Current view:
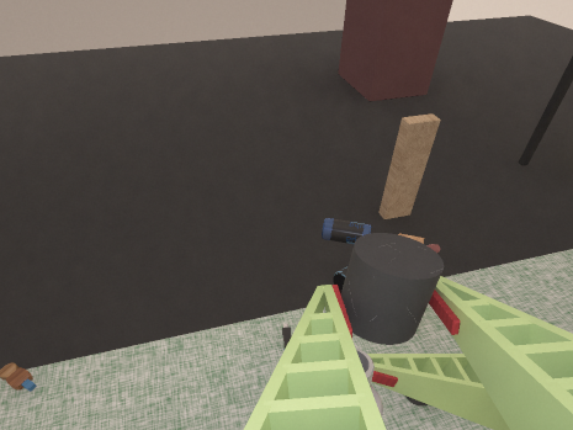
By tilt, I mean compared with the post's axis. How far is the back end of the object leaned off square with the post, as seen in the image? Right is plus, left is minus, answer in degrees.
6°

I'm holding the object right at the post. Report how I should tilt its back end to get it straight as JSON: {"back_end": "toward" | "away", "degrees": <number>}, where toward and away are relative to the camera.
{"back_end": "away", "degrees": 6}

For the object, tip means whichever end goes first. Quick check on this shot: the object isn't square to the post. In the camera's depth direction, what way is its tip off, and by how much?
Away from the camera, 6°

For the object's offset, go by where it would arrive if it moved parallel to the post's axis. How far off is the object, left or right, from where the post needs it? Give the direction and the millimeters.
7.9 mm right
